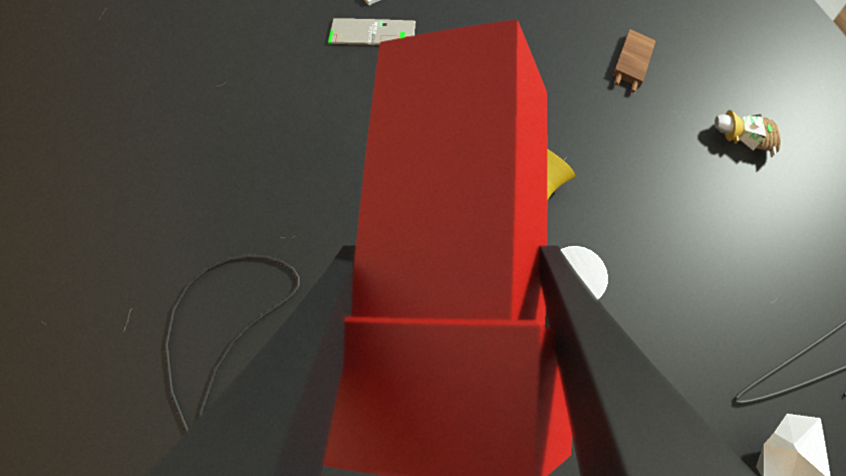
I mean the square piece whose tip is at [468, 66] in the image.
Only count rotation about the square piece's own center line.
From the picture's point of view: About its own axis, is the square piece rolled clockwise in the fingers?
no
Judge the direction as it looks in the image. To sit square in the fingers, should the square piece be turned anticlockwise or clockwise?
clockwise
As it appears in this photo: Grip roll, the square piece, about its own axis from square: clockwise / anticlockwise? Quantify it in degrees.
20 deg anticlockwise
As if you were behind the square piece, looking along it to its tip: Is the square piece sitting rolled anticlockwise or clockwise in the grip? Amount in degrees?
20 deg anticlockwise
